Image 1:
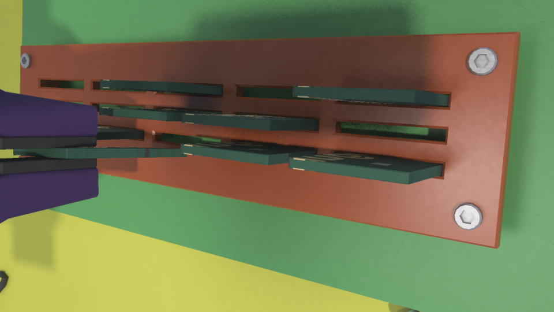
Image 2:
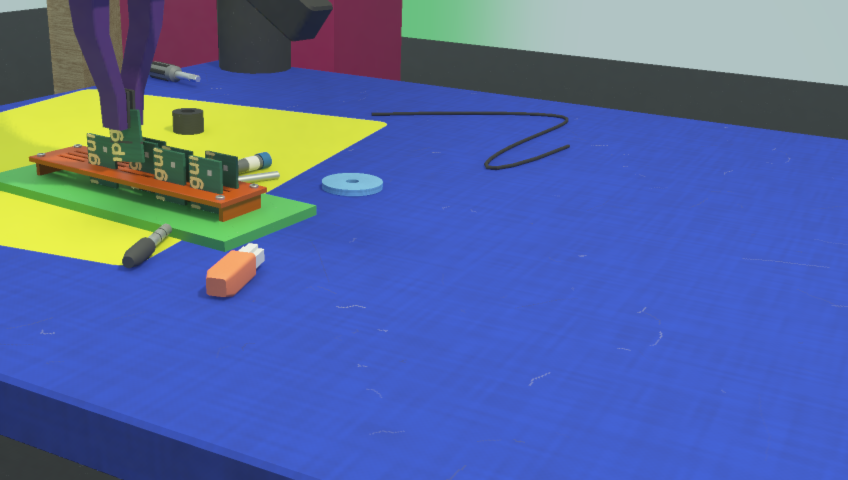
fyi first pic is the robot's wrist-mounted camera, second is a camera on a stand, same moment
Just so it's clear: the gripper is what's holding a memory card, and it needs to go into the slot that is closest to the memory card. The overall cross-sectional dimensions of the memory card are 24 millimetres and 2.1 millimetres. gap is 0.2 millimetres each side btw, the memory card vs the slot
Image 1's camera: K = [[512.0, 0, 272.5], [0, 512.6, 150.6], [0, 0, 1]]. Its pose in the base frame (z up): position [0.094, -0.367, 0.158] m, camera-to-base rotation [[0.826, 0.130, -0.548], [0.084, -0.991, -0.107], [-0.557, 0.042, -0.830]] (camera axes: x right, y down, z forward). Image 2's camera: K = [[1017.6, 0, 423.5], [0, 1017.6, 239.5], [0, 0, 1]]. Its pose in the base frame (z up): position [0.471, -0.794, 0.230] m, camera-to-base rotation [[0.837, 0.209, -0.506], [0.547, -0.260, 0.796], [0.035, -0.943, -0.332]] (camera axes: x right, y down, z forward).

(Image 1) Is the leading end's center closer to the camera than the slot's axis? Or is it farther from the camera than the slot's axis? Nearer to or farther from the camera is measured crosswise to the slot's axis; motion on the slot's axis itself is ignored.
Farther
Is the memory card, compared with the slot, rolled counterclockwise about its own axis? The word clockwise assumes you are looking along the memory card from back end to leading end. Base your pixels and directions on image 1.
Yes
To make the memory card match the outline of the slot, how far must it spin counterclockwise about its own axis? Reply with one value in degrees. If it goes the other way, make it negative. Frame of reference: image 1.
-5
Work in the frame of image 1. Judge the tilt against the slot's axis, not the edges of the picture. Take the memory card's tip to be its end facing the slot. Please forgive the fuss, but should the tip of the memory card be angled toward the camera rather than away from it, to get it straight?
No
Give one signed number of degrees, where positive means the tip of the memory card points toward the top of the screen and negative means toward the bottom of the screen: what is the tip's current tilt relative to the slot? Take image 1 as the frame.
-3
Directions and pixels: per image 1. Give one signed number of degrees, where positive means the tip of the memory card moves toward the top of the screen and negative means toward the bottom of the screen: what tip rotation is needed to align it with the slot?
3
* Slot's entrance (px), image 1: [184, 140]
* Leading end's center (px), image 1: [157, 151]
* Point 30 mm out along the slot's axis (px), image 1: [91, 143]
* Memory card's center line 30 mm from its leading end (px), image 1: [46, 152]
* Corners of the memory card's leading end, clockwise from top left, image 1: [130, 147], [187, 148], [187, 157], [130, 154]
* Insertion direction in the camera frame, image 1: [0.56, -0.04, 0.83]
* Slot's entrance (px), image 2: [136, 173]
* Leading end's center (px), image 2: [128, 161]
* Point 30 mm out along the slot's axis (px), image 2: [133, 125]
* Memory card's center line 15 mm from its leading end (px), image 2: [126, 137]
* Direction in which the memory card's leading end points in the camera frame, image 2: [0.03, 0.97, 0.26]
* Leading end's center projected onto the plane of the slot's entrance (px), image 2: [129, 173]
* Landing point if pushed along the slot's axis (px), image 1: [178, 150]
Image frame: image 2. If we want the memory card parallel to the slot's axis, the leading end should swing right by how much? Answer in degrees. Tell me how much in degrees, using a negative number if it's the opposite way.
-3
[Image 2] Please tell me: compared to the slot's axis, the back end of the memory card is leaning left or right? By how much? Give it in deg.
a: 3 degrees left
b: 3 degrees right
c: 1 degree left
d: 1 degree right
a
